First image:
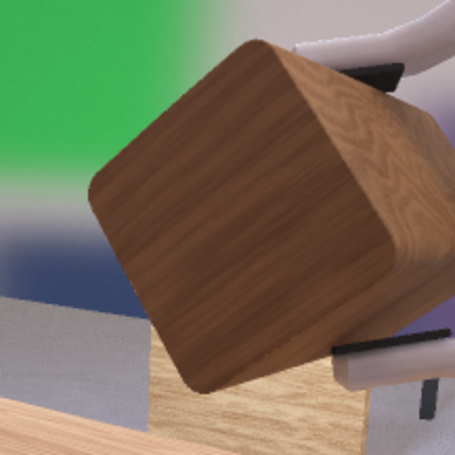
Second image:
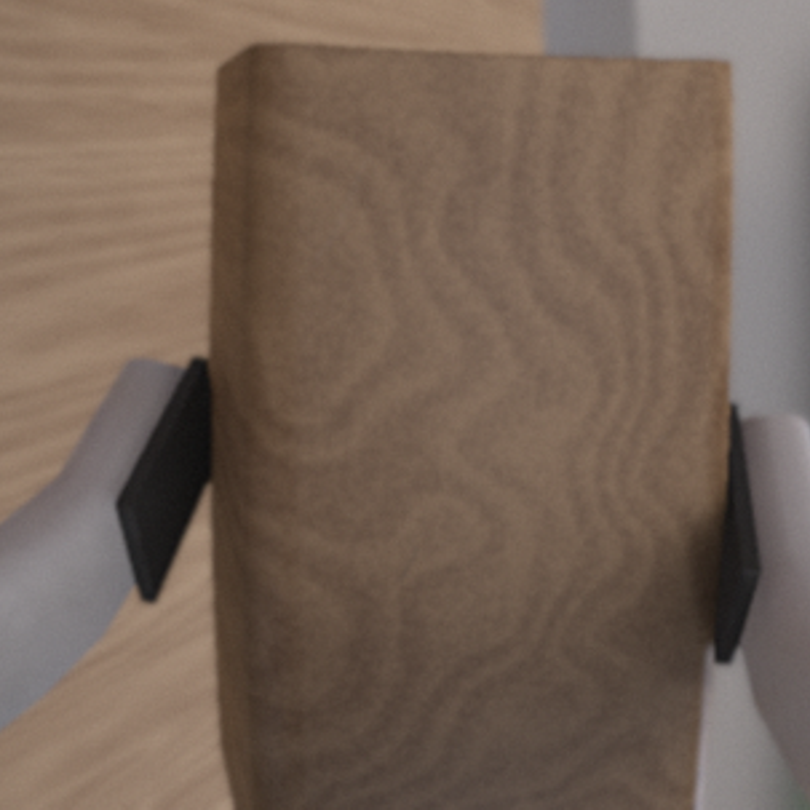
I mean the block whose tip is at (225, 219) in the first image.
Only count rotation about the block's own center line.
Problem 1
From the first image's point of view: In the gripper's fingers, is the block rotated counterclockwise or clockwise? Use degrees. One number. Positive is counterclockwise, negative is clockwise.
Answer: 22

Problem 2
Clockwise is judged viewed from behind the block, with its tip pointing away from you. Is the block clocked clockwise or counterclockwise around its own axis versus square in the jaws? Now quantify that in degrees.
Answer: Clockwise, 22°
